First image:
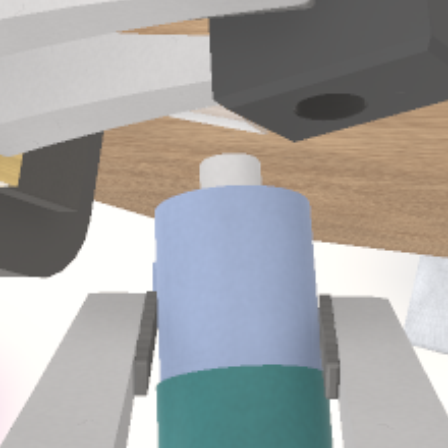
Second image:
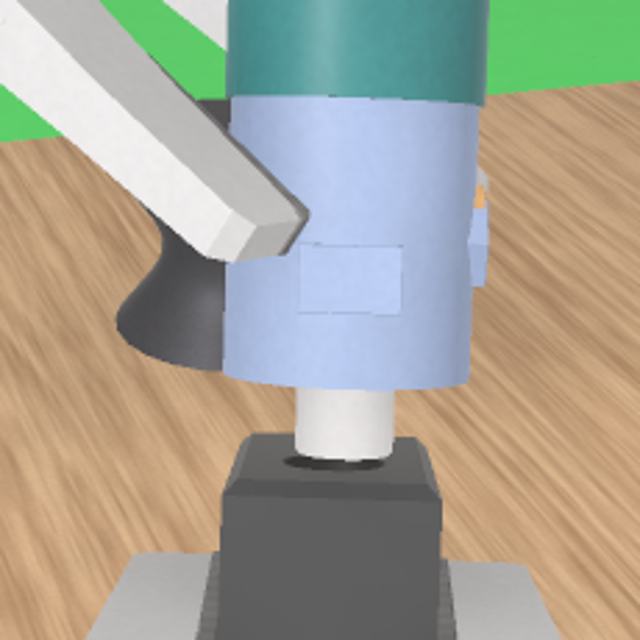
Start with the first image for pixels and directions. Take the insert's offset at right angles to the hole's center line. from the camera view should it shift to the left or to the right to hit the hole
to the right

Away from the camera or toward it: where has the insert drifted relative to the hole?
Away from it

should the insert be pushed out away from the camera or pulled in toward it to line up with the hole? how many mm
pulled in toward the camera, 8.1 mm

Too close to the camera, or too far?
Too far.
